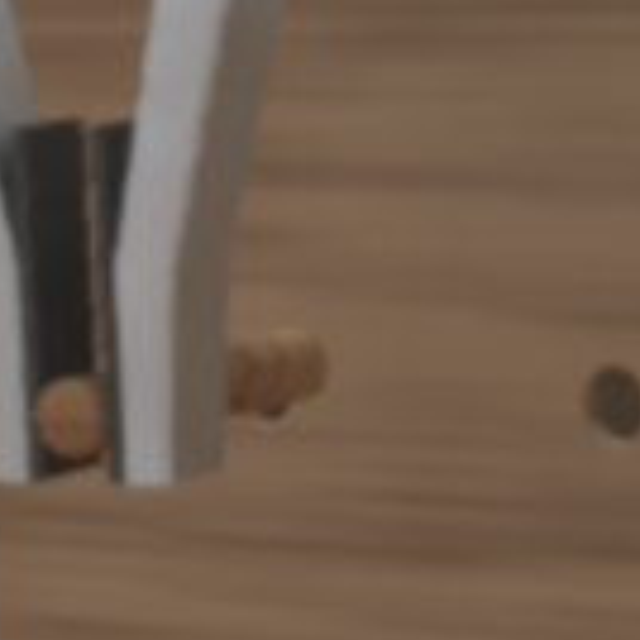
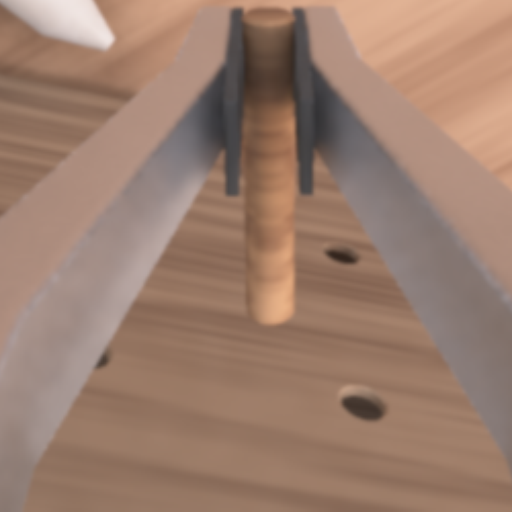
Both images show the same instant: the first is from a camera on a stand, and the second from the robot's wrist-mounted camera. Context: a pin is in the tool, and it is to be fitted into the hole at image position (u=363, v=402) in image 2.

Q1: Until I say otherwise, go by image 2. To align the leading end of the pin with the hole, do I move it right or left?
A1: Right
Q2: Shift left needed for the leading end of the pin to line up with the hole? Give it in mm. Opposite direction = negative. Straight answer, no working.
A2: -18.6
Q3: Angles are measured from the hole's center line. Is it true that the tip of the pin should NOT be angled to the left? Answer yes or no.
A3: no
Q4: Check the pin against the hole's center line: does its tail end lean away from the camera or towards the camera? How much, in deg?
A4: 4.0° towards
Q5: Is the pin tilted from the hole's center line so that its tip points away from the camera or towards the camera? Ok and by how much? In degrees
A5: 4.0° away
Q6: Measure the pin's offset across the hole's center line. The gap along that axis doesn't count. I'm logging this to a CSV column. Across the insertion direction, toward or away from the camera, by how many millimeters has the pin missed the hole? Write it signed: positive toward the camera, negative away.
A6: 10.1
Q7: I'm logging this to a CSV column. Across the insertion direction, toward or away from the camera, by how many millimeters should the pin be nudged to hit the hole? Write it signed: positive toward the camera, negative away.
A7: -10.1
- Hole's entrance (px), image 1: (262, 388)
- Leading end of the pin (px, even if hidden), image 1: (298, 363)
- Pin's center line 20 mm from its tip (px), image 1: (209, 385)
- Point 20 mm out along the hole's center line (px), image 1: (141, 411)
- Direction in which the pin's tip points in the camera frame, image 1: [0.58, -0.04, 0.81]
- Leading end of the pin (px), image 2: (270, 312)
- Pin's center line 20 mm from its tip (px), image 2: (269, 200)
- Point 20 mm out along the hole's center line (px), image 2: (393, 303)
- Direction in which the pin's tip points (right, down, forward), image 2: [0.00, 0.95, 0.30]
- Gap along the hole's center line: 17.7 mm
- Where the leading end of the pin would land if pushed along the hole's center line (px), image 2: (246, 403)
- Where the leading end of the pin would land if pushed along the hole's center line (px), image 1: (405, 343)
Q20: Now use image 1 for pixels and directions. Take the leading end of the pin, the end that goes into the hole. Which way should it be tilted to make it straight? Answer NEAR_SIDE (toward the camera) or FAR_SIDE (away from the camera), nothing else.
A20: NEAR_SIDE
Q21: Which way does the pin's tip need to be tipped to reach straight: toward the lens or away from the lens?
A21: Toward the lens, by 13.2°.
